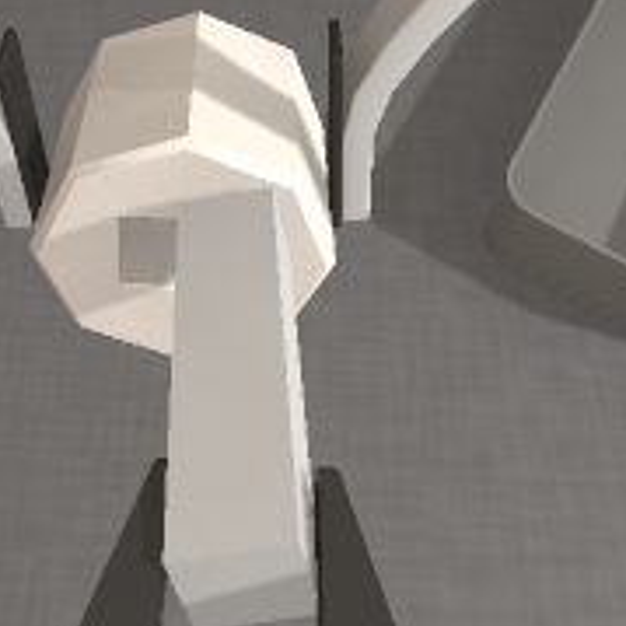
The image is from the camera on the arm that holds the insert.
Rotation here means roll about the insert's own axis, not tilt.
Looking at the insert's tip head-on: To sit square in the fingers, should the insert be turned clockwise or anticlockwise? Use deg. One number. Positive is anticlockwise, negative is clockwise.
14
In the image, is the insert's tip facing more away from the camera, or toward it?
away
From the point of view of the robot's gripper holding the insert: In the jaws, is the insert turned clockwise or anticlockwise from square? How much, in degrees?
14° anticlockwise
